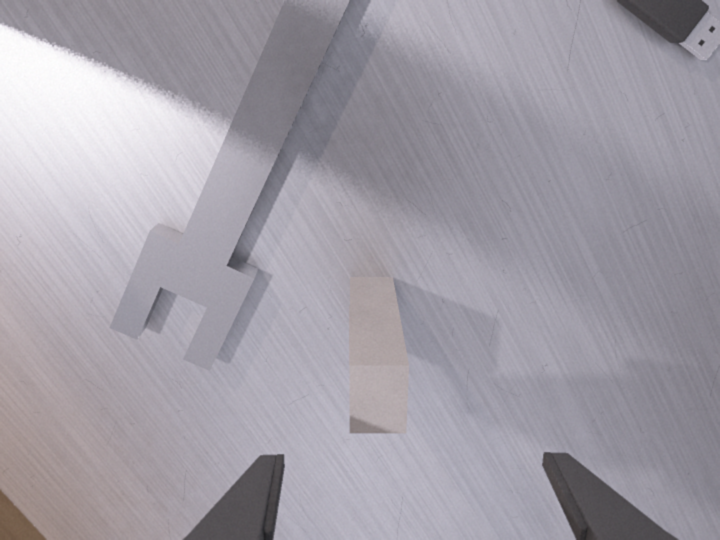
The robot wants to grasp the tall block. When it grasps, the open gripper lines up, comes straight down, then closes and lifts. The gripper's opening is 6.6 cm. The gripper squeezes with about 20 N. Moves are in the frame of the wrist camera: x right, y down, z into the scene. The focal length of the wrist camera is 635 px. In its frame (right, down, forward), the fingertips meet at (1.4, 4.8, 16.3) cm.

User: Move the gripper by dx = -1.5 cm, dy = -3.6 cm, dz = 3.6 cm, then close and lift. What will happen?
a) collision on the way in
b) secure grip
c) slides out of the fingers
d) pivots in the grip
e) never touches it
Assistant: e

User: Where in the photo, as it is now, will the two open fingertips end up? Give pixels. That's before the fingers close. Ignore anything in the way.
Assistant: (251, 311) and (461, 310)

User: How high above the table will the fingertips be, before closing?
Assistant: 5.9 cm

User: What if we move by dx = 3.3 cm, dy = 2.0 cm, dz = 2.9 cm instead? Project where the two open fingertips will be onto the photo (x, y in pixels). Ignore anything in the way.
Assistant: (405, 497) and (623, 496)

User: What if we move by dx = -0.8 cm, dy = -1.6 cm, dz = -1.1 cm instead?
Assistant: (246, 408) and (522, 406)
